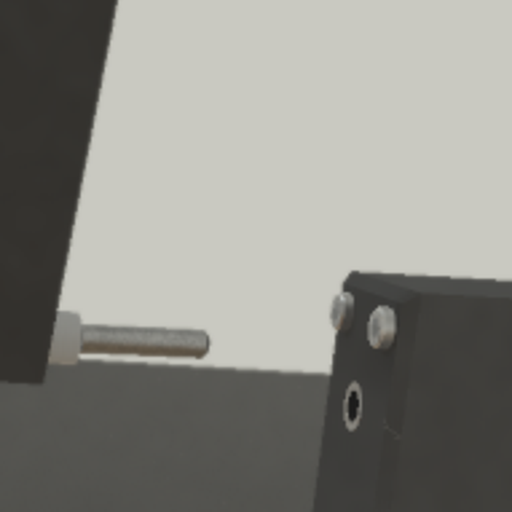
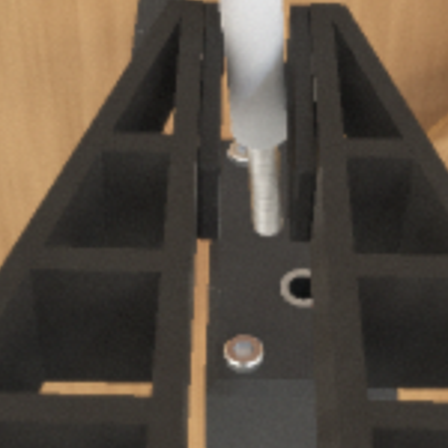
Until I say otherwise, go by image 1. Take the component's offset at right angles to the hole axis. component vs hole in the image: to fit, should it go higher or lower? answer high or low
low
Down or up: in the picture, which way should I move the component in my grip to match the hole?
down
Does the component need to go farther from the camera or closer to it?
Farther from the camera, by 7.0 mm.
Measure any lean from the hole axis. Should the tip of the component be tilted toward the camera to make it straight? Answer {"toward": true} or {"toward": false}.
{"toward": true}
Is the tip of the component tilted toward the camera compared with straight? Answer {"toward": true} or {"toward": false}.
{"toward": false}
